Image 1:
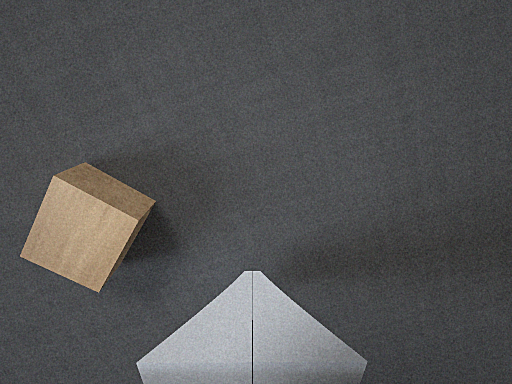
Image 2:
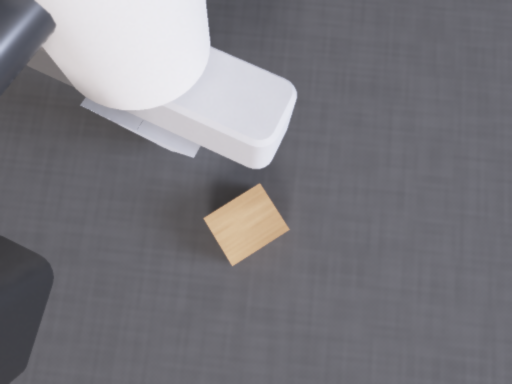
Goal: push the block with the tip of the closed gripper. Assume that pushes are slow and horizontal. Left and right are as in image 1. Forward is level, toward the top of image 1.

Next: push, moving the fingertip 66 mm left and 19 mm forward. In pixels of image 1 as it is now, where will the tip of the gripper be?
(98, 249)

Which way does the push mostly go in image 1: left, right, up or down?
left

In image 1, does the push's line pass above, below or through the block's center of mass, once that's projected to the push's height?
Below it

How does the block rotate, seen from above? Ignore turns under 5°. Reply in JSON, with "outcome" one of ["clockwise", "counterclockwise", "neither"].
{"outcome": "clockwise"}
